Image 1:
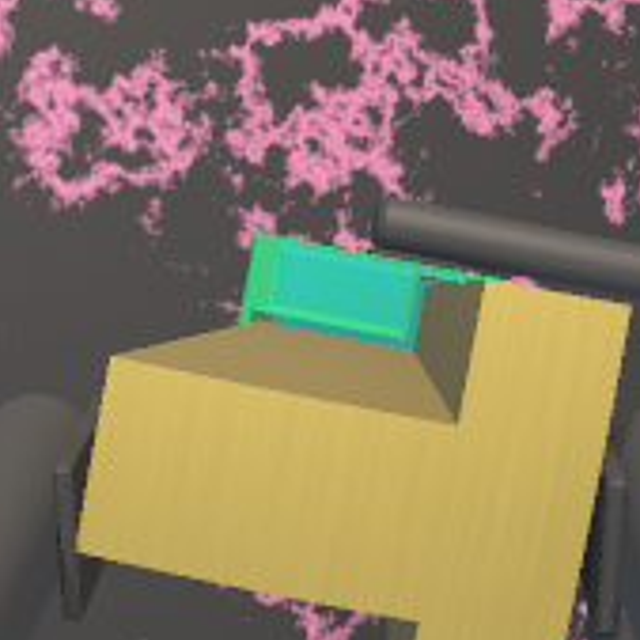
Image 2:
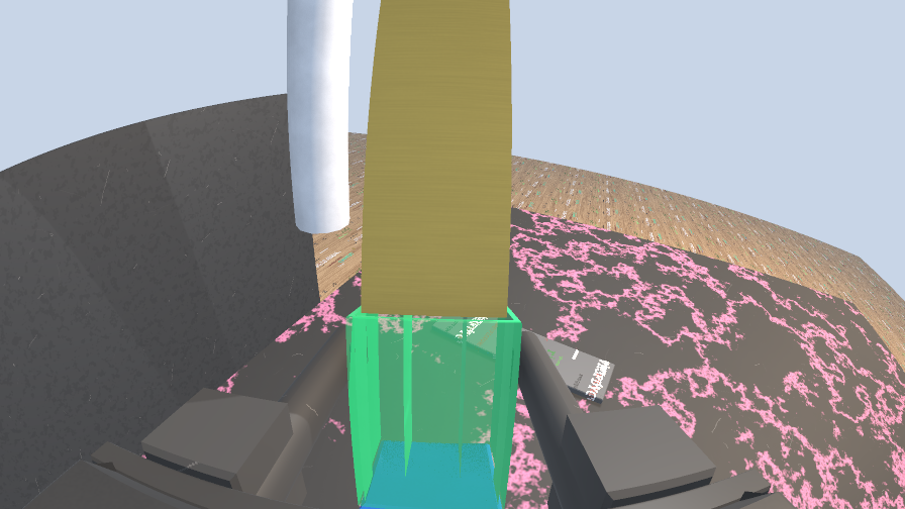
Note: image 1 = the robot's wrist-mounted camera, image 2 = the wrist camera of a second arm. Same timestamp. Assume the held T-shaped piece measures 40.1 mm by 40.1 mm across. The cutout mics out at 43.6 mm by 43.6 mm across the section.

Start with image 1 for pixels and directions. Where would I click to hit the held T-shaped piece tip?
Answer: (359, 386)
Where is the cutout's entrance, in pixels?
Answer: (360, 386)
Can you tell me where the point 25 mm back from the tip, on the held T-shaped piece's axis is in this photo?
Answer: (357, 397)
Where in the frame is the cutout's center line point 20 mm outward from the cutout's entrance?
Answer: (358, 394)
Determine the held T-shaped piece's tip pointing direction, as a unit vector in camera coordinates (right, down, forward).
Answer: [-0.03, 0.12, 0.99]
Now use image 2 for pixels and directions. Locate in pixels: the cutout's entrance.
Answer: (436, 304)
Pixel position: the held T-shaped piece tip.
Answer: (436, 303)
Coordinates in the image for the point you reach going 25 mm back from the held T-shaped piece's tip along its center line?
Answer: (438, 226)
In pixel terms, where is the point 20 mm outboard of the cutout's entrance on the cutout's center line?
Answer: (437, 242)
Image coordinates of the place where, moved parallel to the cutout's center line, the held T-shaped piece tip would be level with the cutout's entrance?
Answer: (435, 304)
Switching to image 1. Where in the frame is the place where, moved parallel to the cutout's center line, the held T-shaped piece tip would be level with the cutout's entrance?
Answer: (359, 386)
